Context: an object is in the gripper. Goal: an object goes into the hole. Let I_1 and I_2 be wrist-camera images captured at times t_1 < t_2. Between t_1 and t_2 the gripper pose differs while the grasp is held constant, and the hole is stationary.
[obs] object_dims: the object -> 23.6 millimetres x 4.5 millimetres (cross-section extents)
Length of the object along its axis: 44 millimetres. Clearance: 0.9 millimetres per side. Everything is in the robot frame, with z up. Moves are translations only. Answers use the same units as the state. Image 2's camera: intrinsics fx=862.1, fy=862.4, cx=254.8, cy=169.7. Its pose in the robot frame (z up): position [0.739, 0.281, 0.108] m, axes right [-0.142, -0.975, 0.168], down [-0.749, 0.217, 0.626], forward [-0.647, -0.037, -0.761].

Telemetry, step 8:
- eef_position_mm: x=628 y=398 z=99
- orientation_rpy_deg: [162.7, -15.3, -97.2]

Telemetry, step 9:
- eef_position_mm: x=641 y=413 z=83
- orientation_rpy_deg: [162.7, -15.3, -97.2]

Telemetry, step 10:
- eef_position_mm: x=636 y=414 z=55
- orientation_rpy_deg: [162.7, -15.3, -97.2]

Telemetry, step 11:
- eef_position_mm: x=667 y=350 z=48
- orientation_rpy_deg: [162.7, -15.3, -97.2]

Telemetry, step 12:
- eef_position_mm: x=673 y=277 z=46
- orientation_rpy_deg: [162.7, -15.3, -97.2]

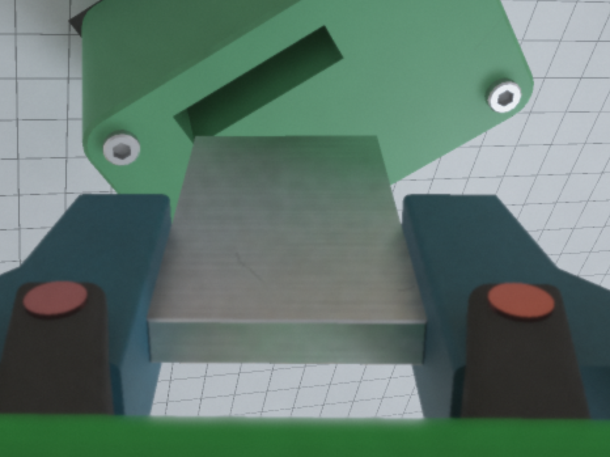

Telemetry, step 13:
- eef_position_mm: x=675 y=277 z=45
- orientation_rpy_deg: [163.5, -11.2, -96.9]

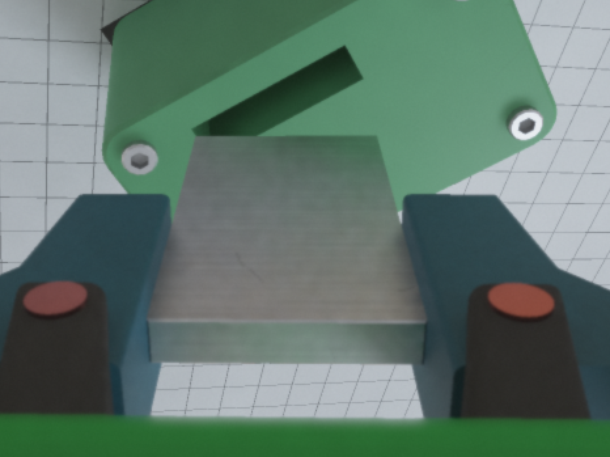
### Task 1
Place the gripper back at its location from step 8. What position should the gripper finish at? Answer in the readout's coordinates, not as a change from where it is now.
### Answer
x=628 y=398 z=99

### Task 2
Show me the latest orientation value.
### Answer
[163.5, -11.2, -96.9]

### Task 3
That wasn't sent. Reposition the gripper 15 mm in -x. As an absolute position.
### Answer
x=660 y=277 z=45
